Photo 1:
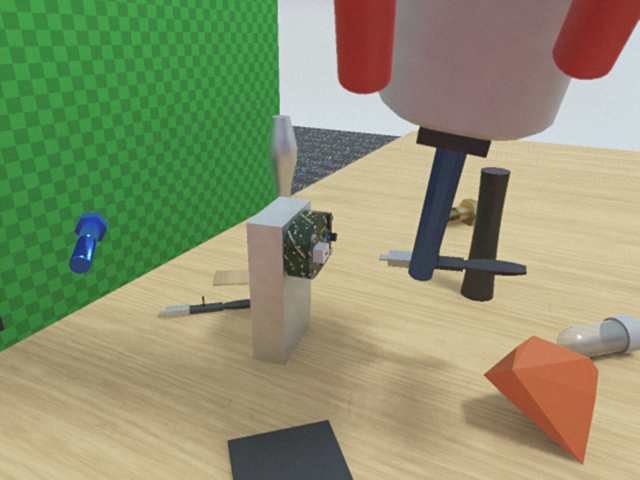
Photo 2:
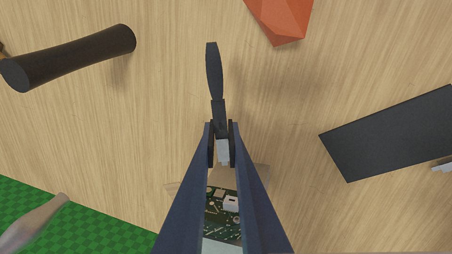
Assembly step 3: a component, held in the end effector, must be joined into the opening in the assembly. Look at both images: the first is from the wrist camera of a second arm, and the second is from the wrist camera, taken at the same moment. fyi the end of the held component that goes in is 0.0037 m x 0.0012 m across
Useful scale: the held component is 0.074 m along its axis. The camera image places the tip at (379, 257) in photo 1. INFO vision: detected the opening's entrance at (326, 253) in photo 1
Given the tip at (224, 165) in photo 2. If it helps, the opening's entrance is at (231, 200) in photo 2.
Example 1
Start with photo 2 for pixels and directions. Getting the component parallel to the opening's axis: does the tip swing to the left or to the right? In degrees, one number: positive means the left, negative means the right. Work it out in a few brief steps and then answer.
Tip at (224, 165)
50 mm back along its center line: (216, 89)
If it were straight, that would be at (220, 88)
The difference has a component of 4.2 px to the left
At about 1.92 px/mm, that's 4.2 / 1.92 = 2.2 mm
Its rear end leans asin(2.2 / 50) = 3° that way, so its tip points to the right
So: +3
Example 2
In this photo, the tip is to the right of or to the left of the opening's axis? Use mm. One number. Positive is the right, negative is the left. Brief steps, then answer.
Tip at (224, 165), opening at (231, 200)
Gap along the axis ≈ 28.8 mm
Pushed straight in, it lands at (226, 199)
Its miss has a component of 5.1 px to the left
Scale that way ≈ 1.51 px/mm
Offset = 5.1 / 1.51 = 3.4 mm
So: -3.4
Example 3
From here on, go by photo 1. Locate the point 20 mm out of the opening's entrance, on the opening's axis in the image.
(362, 258)
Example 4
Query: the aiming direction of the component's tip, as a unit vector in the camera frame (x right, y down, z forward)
[-0.96, -0.08, 0.26]
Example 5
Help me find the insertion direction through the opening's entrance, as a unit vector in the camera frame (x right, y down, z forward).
[-0.95, -0.12, 0.27]
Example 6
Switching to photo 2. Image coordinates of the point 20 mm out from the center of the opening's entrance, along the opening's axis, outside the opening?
(230, 176)
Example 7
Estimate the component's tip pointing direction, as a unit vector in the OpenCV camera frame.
[0.09, 0.86, 0.51]
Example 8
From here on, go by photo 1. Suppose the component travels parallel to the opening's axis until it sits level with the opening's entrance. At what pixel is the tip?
(328, 250)
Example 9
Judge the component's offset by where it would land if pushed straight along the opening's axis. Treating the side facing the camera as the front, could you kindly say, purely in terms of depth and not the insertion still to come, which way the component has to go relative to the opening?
Toward the front
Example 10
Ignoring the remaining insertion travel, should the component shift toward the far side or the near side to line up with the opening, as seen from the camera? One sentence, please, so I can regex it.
It should shift toward the near side.
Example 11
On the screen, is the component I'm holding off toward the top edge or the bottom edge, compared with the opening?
top
